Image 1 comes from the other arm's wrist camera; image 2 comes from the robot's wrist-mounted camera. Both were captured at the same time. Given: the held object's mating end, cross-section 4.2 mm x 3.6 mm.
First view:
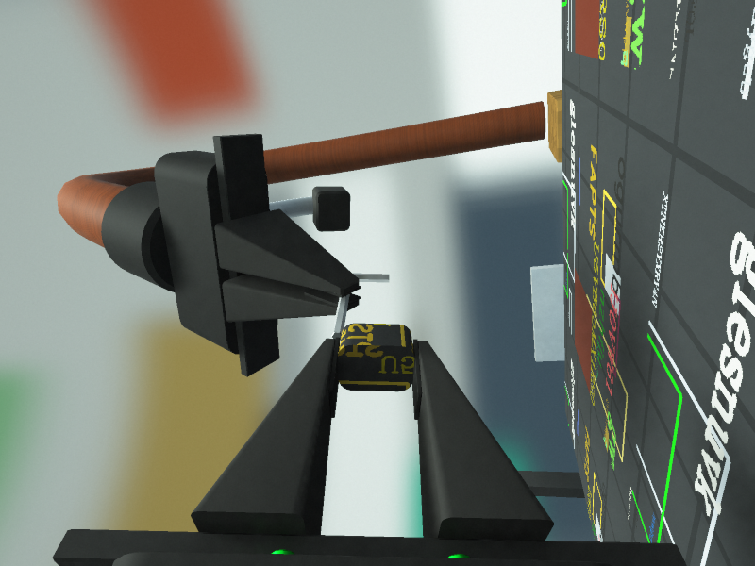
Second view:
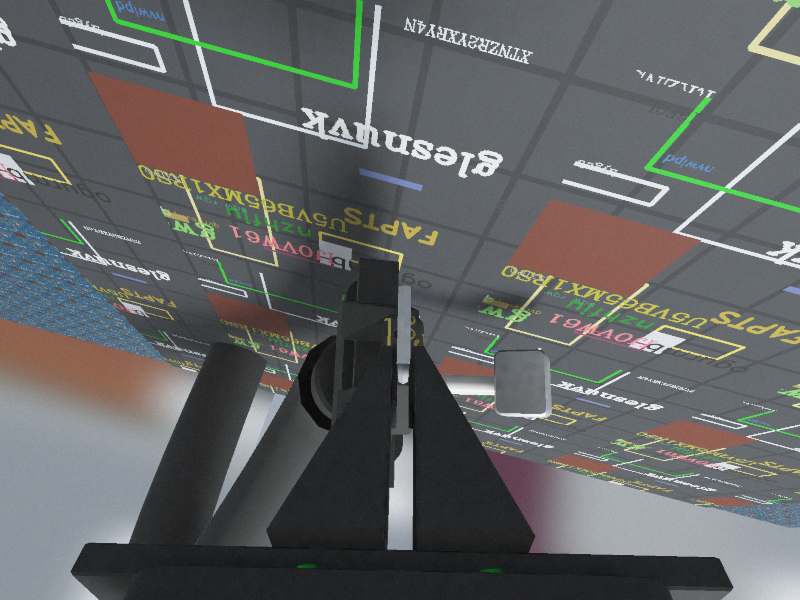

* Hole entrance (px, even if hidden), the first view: (388, 346)
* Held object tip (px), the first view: (336, 336)
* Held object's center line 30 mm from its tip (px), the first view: (343, 300)
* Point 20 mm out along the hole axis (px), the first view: (388, 319)
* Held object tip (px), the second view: (403, 378)
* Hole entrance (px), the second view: (399, 333)
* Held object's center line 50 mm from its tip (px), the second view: (403, 360)
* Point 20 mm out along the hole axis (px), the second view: (399, 322)
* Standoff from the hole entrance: 0.29 cm
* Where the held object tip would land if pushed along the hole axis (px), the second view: (403, 379)
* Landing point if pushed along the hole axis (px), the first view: (336, 340)
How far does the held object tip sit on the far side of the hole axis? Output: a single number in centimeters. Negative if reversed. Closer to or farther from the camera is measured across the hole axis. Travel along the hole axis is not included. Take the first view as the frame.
-0.07
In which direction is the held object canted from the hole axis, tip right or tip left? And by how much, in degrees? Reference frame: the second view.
0°
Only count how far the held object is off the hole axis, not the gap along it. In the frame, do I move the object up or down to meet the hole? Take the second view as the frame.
up
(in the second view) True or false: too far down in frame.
True
